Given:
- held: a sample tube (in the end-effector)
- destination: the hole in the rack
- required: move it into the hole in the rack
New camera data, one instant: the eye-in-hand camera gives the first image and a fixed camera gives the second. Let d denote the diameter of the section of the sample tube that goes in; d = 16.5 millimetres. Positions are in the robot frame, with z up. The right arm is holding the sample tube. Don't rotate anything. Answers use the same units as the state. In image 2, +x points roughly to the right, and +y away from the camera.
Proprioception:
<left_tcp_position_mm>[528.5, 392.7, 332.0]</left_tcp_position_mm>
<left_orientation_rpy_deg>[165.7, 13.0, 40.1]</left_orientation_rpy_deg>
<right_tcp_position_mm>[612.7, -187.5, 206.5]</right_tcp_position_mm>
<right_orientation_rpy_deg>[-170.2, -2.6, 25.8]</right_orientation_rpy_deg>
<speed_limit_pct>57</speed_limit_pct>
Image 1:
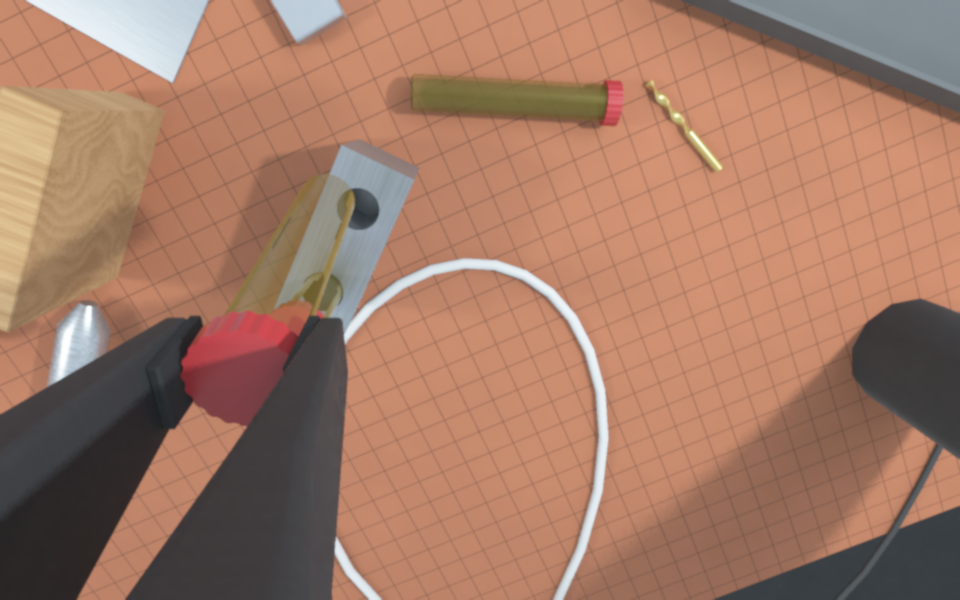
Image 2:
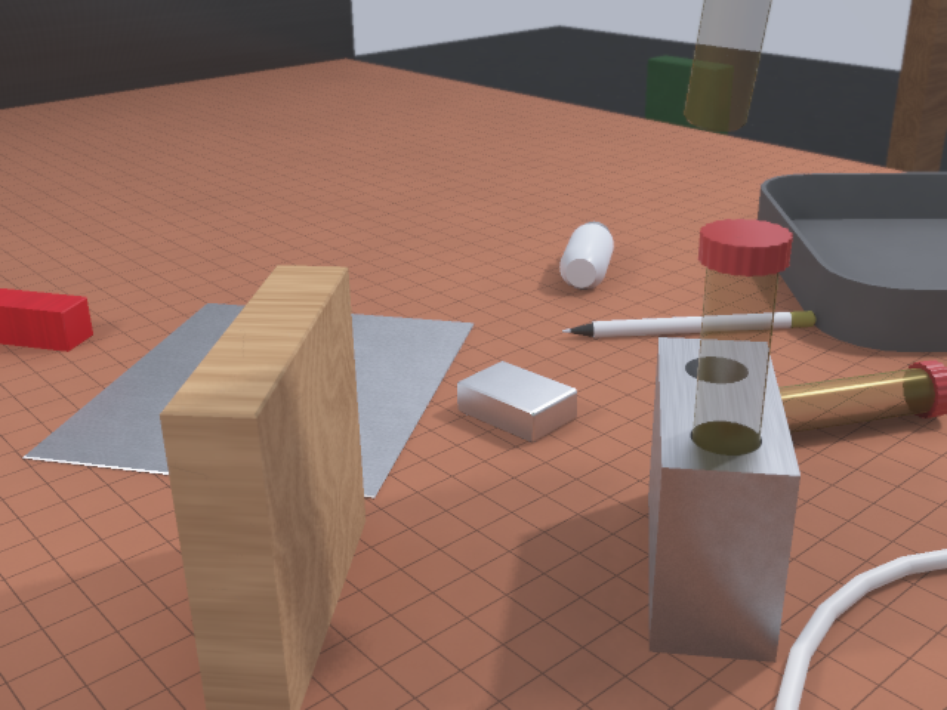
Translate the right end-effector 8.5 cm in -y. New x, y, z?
[612.7, -272.5, 206.5]
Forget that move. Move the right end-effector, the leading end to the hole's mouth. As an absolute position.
[617.9, -199.7, 138.7]
